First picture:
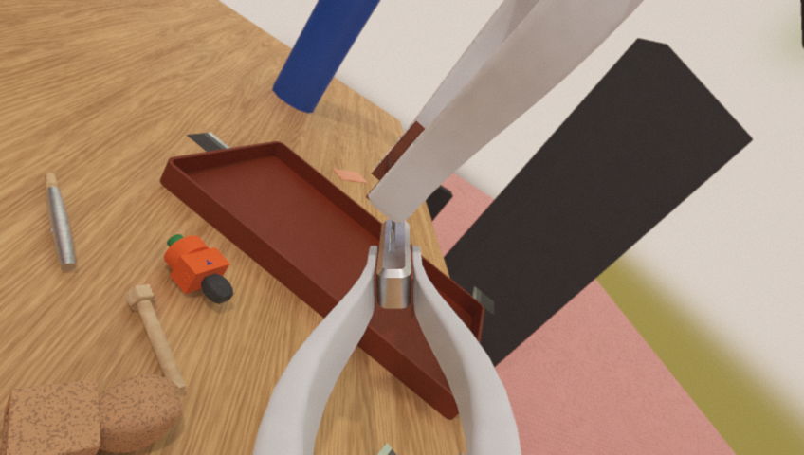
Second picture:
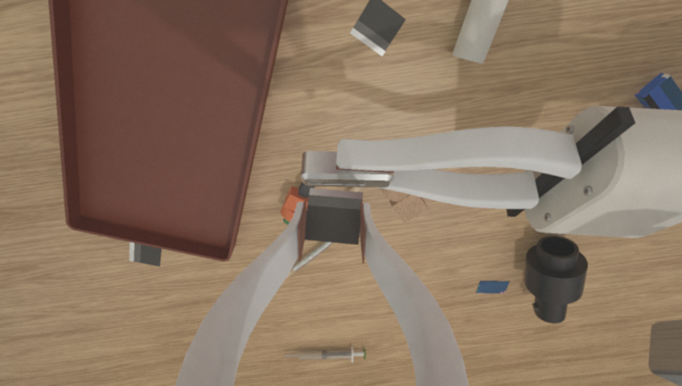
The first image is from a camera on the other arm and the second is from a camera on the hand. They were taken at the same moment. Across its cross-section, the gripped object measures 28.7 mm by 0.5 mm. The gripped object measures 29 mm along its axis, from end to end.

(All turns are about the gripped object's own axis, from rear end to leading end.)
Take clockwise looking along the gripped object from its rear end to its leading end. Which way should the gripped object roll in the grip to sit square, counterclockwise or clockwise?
clockwise
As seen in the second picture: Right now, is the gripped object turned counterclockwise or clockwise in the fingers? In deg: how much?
counterclockwise, 3 degrees
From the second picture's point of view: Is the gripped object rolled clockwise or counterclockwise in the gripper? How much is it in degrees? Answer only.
counterclockwise, 3 degrees
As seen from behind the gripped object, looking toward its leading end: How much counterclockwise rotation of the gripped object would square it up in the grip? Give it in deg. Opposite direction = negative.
-3
